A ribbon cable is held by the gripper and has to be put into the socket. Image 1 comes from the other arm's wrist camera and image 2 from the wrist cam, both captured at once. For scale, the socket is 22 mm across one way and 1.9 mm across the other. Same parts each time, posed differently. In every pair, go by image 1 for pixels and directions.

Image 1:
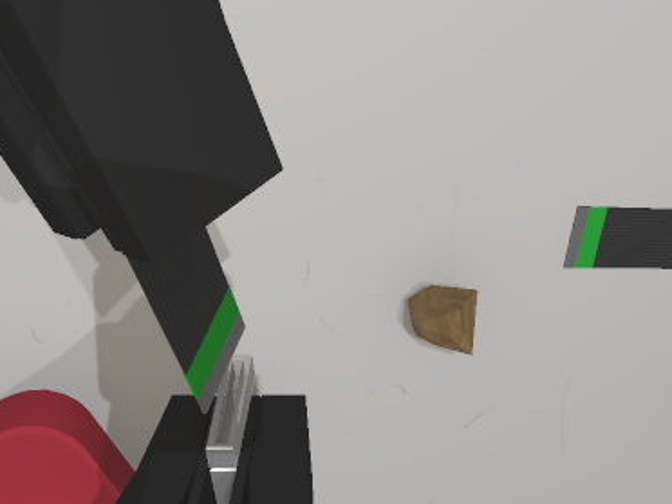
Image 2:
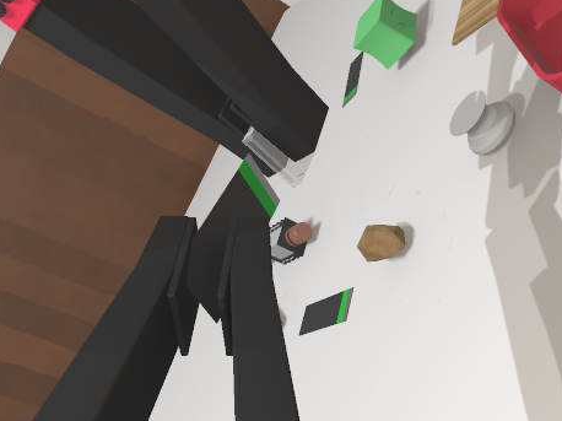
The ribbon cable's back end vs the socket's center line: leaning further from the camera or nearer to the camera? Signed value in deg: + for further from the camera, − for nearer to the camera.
-4

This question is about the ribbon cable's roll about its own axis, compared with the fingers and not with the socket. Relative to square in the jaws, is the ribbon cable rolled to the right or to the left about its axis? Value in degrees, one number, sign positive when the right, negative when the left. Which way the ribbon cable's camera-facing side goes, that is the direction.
29

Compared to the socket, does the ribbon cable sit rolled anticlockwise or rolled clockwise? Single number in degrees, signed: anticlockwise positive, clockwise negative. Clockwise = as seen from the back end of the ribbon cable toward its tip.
-13

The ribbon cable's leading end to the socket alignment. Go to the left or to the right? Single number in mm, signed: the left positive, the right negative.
0.1

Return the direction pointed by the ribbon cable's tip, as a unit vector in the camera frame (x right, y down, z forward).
[0.15, 0.65, 0.74]

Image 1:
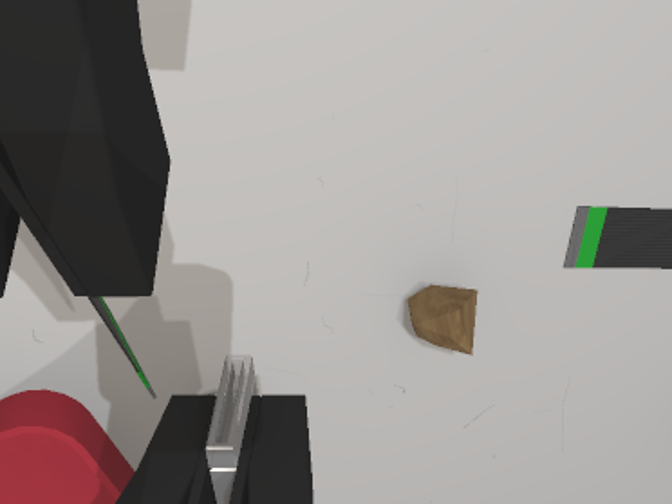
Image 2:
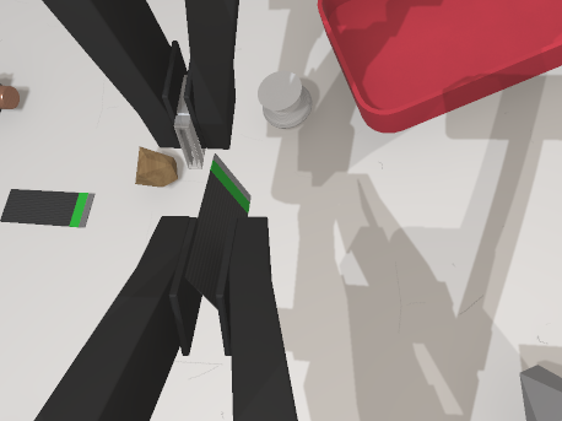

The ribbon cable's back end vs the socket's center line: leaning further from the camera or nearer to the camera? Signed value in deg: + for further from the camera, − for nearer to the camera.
-20

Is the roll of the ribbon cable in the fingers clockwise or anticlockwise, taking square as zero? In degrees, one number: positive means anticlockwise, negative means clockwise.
31

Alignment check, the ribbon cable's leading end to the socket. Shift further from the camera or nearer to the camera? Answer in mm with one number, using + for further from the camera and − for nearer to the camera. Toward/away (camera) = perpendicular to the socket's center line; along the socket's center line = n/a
-6.9

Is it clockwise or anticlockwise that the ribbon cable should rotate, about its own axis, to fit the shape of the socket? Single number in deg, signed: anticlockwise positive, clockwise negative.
-31

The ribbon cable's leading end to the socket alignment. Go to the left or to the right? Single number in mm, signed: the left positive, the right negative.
-15.0

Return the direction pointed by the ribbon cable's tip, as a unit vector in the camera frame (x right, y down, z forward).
[0.03, 0.44, 0.90]
